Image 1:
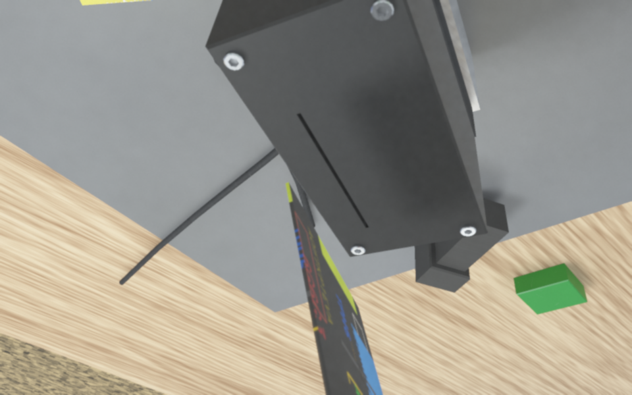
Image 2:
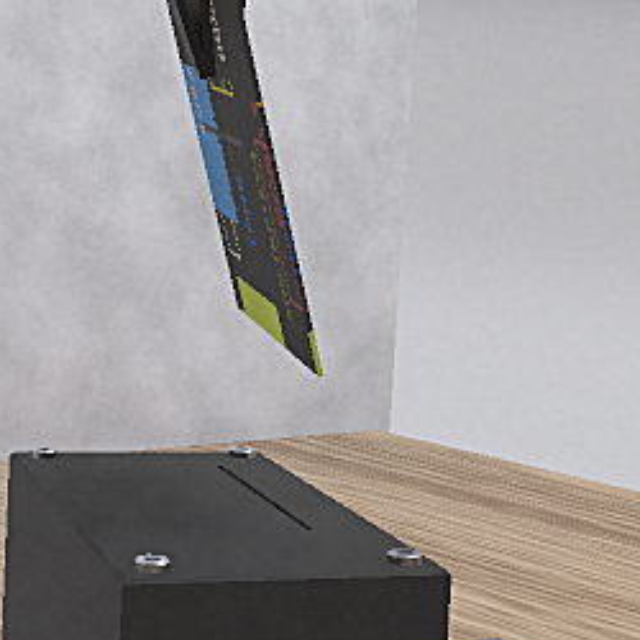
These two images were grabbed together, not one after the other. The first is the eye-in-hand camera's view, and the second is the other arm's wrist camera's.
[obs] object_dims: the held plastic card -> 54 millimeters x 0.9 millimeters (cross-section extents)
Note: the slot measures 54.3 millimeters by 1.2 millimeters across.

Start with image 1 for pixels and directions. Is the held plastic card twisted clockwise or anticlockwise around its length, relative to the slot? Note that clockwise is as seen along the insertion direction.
Clockwise
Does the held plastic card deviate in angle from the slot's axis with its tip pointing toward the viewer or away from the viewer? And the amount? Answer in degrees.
13° away
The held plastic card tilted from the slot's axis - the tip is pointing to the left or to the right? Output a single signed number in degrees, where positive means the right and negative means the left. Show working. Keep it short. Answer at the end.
Tip at x=325, y=251
30 mm back along its center line: x=347, y=340
If it were straight, that would be at x=315, y=355
The difference has a component of 30.1 px to the right
At about 4.24 px/mm, that's 30.1 / 4.24 = 7.1 mm
Its tail end leans asin(7.1 / 30) = 14° that way, so its tip points to the left
Answer: -14
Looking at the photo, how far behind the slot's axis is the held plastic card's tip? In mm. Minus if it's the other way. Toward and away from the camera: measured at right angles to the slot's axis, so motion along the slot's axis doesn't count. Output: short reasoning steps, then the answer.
Image 1: tip at x=325, y=251, slot at x=336, y=176
Image 2: tip at x=277, y=339, slot at x=261, y=495
Let g be the gap along the axis, d the offset away from image 1's camera, and s the offset to the right in image 1
s ≈ -1.1 mm
In image 1 it looks 20.8 mm out along the axis: 0.74 g + 0.67 d = 20.8
In image 2 it looks 27.1 mm out along the axis: 0.98 g + 0.2 d + 0.03 s = 27.1
Solving: g = 27.6 mm, d = 0.6 mm
Answer: 0.6
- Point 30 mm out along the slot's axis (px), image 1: x=329, y=258
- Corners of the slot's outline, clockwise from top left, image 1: x=298, y=117, x=302, y=115, x=368, y=225, x=364, y=226
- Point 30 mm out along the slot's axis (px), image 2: x=271, y=325
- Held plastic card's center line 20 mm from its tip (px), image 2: x=252, y=229
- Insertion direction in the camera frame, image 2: [-0.06, 0.99, 0.09]
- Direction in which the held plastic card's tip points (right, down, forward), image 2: [0.20, 0.94, 0.27]
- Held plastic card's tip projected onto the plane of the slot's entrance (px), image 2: x=268, y=495
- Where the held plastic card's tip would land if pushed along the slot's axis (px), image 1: x=333, y=177
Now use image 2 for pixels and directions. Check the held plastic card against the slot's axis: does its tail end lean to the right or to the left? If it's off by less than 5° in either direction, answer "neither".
Left
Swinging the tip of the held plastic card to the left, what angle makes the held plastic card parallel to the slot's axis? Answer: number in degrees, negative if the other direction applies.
15
